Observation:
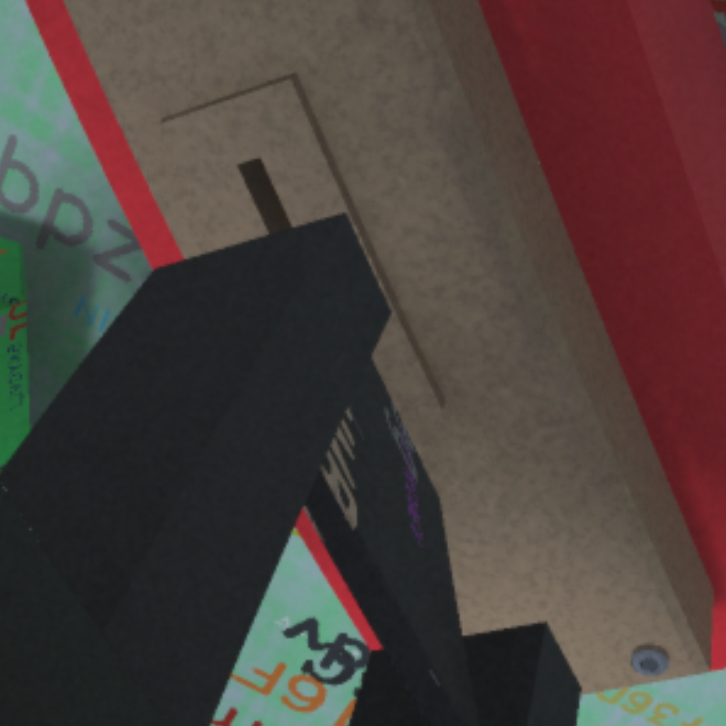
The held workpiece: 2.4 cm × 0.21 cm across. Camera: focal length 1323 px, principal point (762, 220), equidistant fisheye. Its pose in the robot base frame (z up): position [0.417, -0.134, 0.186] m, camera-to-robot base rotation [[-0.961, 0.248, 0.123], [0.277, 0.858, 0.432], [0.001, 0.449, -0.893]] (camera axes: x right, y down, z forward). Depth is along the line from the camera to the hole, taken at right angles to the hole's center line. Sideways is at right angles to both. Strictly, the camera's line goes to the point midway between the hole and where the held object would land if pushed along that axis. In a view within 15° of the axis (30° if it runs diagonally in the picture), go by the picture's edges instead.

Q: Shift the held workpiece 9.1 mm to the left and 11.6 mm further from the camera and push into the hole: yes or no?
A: No. Tilt the held workpiece's tail end 9° to the left and 16° further from the camera, pivoting on its leading end. Then make that move, and slide it straight in.
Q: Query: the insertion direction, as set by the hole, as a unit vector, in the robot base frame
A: [0.00, 0.00, -1.00]
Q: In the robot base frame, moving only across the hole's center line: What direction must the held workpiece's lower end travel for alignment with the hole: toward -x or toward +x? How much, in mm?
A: 14.7 mm +x
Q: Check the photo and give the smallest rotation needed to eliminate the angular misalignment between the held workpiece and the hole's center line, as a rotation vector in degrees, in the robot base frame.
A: [-3, 19, 0]
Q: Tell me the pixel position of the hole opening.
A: (301, 273)
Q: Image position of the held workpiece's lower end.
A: (366, 376)
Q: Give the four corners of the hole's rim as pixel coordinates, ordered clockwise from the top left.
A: (236, 164), (260, 157), (363, 374), (341, 379)
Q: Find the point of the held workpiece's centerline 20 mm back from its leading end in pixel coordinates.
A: (373, 505)
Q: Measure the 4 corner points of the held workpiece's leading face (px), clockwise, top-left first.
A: (289, 244), (315, 233), (439, 496), (415, 506)
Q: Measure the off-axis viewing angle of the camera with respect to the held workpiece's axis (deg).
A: 24
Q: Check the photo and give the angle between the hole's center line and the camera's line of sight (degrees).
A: 35
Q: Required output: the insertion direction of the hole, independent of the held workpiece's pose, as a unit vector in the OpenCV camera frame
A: [0.00, -0.45, 0.89]
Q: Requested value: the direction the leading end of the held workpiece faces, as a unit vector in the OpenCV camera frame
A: [-0.29, -0.30, 0.91]
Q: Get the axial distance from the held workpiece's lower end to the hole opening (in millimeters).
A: 24.7
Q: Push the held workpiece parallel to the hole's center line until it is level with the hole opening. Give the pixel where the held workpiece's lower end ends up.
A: (434, 229)
